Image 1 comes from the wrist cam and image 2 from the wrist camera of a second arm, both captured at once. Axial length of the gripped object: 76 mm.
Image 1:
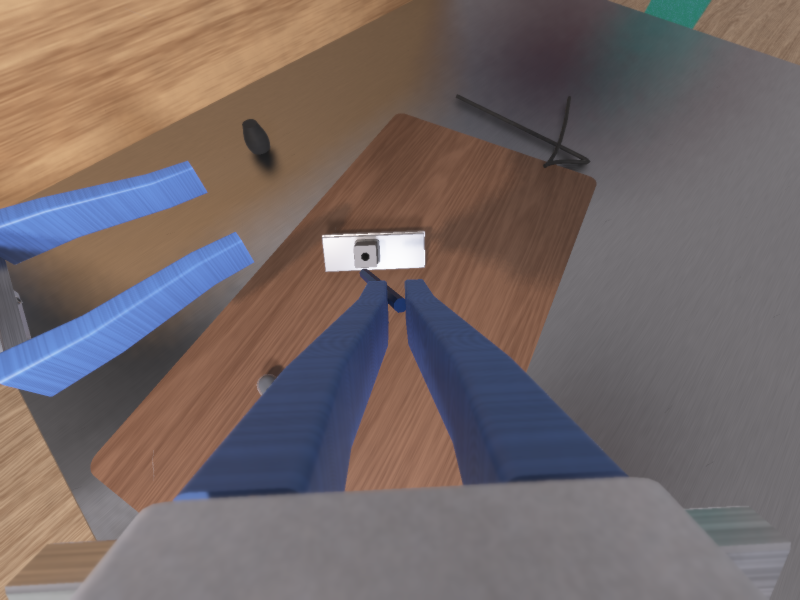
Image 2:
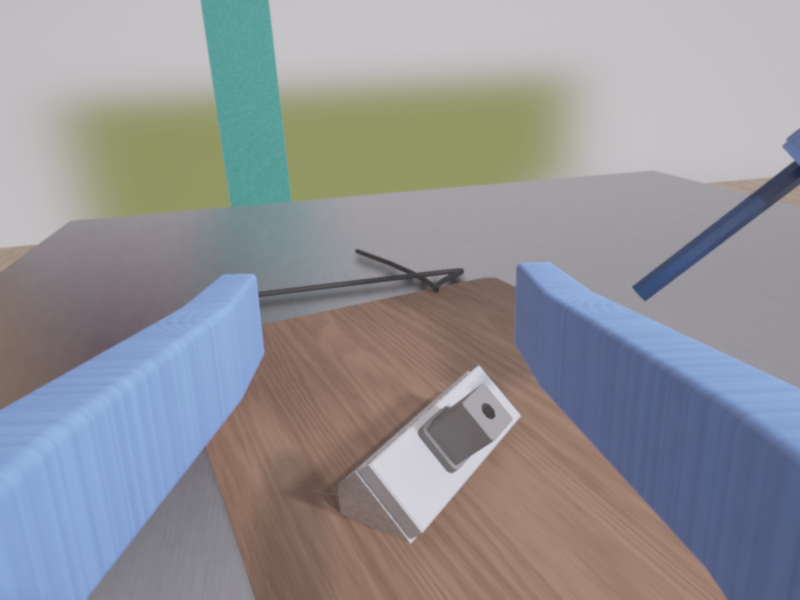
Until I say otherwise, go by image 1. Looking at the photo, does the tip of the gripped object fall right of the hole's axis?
yes

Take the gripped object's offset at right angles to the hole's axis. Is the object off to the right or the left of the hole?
It's off to the right.
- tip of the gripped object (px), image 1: (364, 273)
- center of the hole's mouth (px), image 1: (365, 256)
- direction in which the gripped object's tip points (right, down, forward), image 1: [-0.33, -0.26, 0.91]

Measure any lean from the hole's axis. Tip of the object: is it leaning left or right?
Left.
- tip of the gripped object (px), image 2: (638, 293)
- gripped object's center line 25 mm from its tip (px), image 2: (697, 248)
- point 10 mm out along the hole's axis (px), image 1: (364, 258)
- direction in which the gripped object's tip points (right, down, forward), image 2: [-0.69, 0.63, 0.36]
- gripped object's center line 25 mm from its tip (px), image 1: (373, 281)

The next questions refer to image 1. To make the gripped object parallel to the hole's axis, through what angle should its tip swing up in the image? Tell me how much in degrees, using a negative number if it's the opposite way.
1
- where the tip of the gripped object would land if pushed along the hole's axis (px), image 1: (372, 253)
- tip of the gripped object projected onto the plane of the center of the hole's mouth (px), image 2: (490, 399)

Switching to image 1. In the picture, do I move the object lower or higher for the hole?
Move it lower in the picture.

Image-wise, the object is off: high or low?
High
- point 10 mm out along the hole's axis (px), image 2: (503, 400)
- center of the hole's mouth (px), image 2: (488, 410)
